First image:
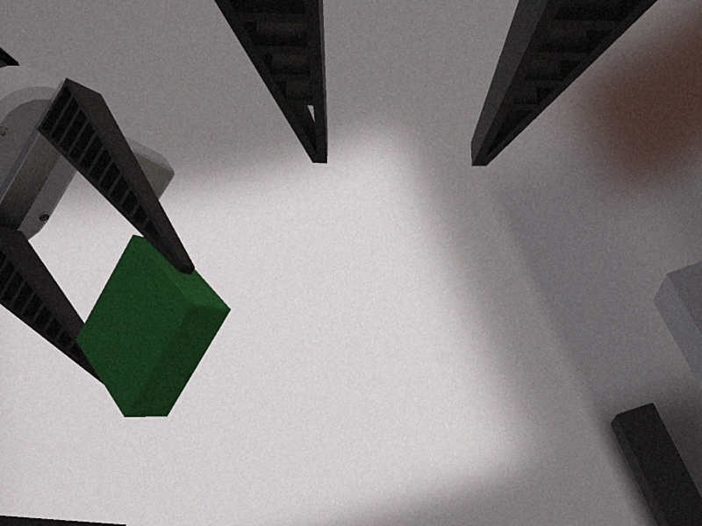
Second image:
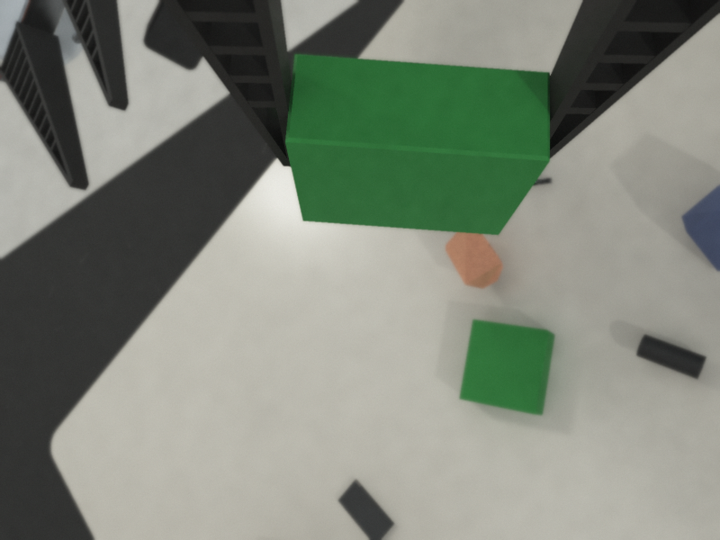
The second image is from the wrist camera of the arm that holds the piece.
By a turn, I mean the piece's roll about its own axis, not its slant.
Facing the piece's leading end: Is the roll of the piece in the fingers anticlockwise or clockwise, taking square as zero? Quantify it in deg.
3.3° anticlockwise

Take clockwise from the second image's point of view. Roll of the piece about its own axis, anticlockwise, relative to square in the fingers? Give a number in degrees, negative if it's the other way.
-3.3

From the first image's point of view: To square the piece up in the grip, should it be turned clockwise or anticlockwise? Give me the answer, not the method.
Clockwise

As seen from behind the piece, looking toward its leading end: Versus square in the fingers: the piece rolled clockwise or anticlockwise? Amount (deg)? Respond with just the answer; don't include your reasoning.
3.3° clockwise
